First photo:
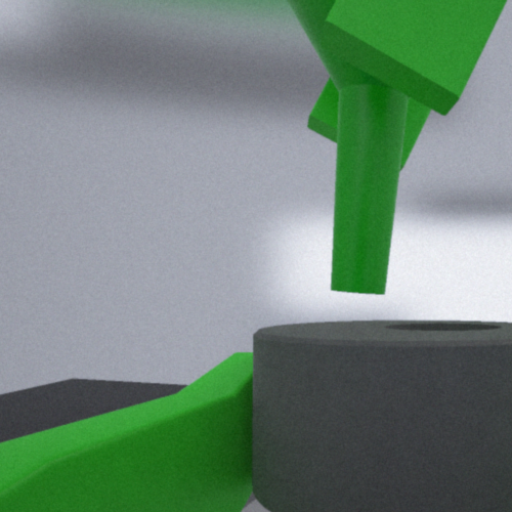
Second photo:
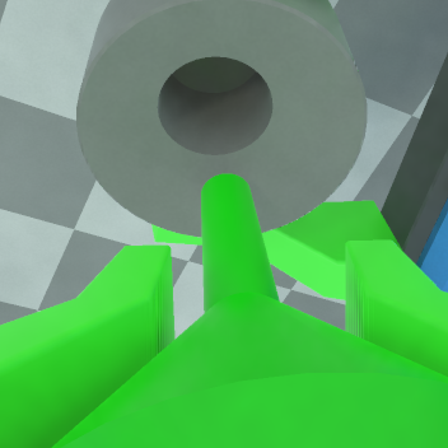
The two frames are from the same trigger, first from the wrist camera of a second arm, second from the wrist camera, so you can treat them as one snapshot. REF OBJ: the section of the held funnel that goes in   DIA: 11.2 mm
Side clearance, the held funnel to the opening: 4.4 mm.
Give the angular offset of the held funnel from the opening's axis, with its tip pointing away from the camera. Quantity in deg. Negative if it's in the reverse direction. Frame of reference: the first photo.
2
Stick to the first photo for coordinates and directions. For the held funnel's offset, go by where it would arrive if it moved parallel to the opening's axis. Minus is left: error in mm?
-14 mm
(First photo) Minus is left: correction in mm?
14 mm
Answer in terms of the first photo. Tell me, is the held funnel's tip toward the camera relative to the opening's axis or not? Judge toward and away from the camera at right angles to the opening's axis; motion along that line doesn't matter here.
Yes
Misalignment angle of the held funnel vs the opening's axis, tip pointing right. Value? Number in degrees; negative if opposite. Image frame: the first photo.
-5
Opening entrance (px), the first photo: [442, 326]
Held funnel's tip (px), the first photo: [357, 292]
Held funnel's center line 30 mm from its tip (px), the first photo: [372, 108]
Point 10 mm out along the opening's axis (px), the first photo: [442, 268]
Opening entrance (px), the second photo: [215, 108]
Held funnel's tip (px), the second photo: [225, 194]
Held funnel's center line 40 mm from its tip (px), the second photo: [250, 366]
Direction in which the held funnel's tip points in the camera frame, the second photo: [-0.11, -0.50, 0.86]
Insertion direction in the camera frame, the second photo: [-0.06, -0.56, 0.82]
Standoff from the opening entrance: 0.006 m
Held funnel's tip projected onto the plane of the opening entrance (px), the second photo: [224, 174]
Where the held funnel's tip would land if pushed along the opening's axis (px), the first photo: [357, 328]
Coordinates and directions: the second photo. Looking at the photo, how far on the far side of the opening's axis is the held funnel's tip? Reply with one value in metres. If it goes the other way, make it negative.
0.015
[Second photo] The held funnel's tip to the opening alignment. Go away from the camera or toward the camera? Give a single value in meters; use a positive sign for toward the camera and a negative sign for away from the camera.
0.015
